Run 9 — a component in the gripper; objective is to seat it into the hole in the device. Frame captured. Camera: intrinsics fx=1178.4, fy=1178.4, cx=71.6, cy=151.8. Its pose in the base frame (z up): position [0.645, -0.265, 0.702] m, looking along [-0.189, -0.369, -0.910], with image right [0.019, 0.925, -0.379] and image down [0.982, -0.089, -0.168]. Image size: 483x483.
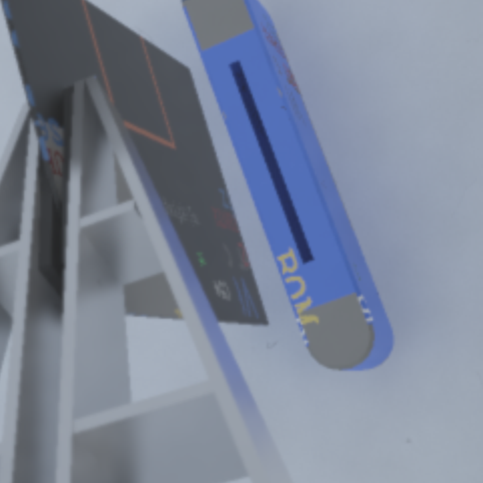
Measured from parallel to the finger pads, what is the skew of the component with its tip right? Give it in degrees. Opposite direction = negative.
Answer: +2
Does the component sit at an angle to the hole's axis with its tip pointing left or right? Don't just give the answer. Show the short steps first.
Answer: Tip at [226, 193]
50 mm back along its center line: [133, 155]
If it were straight, that would be at [145, 150]
The difference has a component of 11.7 px left
At about 5.95 px/mm, that's 11.7 / 5.95 = 2.0 mm
Its back end leans asin(2.0 / 50) = 2° that way, so its tip points right
=> Right
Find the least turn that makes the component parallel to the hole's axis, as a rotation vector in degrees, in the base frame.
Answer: [-2, -1, 0]
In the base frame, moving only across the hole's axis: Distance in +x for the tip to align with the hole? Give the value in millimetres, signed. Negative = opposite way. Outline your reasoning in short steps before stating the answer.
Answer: Move right ≈ -6.5 mm, along [0.02, 1.00, 0.00]
Move down in the image ≈ -18.7 mm, along [1.00, -0.02, 0.00]
x: -6.5 × 0.02 + -18.7 × 1.0 = -18.8 mm
=> -18.8
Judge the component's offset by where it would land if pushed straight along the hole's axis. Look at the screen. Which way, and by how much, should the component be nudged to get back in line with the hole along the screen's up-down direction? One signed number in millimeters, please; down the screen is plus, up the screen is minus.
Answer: -18.7 mm
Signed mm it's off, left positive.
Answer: -6.5 mm
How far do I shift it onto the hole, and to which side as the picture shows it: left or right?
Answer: 6.5 mm to the left
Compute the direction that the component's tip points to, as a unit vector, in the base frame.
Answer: [-0.01, 0.04, -1.00]
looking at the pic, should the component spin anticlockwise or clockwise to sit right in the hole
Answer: anticlockwise
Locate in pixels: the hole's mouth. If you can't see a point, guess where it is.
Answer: [270, 159]
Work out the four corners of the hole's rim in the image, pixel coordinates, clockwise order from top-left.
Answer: [228, 64], [239, 59], [314, 260], [303, 264]
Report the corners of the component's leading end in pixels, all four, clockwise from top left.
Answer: [188, 76], [192, 74], [267, 317], [263, 319]
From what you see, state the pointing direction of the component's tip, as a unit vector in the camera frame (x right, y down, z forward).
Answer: [0.41, 0.15, 0.90]
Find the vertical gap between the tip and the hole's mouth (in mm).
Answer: 69.4
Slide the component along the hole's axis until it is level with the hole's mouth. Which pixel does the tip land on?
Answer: [298, 231]
